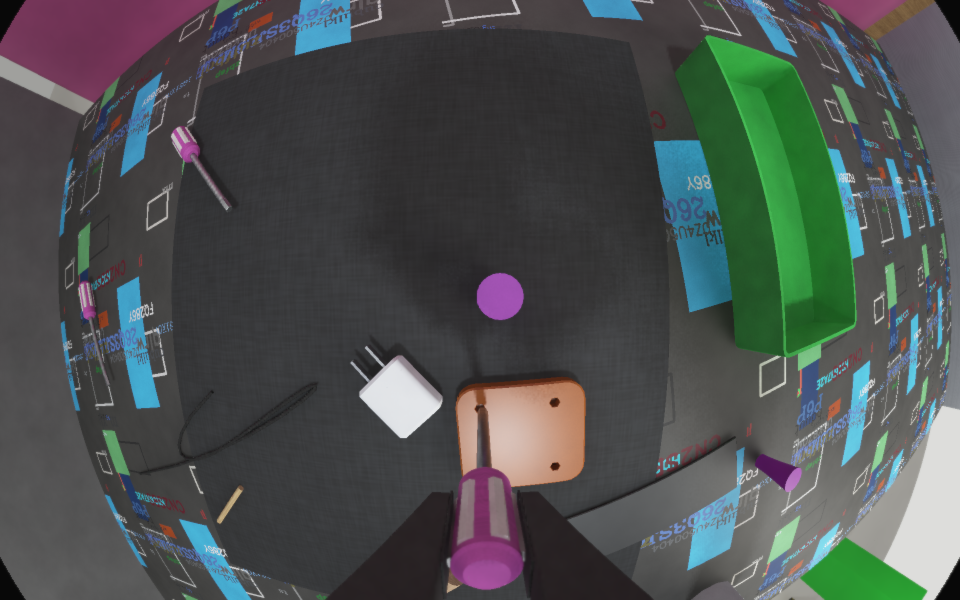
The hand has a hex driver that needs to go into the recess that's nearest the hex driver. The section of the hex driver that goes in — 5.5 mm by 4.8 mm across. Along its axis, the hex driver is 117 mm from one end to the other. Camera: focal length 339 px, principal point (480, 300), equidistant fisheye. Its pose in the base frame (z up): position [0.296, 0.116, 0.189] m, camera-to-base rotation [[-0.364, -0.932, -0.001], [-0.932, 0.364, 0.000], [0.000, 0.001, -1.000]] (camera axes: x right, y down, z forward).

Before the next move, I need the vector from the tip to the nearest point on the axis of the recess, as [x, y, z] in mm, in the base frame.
[-0.1, 1.6, 0.0]

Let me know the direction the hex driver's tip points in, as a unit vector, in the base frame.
[0.00, 0.00, -1.00]

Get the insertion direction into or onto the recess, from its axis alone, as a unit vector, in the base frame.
[0.00, 0.00, -1.00]

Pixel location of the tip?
(482, 411)

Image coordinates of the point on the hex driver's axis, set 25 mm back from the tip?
(483, 428)

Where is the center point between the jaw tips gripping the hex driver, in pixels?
(485, 509)

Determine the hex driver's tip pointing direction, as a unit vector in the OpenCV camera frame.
[0.00, 0.00, 1.00]

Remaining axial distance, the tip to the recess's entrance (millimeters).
6.4 mm

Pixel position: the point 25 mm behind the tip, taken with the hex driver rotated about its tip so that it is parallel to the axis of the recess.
(483, 428)

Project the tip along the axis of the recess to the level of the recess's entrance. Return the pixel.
(482, 407)
